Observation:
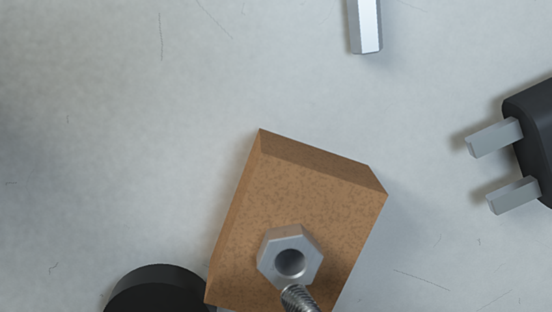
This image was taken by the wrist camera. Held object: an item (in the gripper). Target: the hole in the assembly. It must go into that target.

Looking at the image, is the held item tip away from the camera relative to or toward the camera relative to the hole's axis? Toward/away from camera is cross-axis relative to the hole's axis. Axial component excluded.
away

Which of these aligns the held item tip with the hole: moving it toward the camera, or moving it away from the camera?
toward

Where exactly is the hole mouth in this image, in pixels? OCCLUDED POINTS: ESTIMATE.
[290, 263]

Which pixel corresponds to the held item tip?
[293, 294]

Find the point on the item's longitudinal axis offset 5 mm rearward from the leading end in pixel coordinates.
[300, 306]

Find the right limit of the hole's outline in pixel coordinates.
[306, 261]

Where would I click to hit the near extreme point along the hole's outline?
[288, 250]

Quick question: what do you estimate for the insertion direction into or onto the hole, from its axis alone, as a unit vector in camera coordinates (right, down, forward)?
[-0.05, -0.34, 0.94]

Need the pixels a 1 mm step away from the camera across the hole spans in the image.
3.1

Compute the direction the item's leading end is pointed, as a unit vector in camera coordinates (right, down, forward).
[-0.32, -0.32, 0.89]

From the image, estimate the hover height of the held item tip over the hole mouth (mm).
7.3 mm

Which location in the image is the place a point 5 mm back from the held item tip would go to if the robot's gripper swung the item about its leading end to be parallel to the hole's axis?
[295, 306]

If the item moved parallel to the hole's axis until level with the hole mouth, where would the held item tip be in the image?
[291, 278]
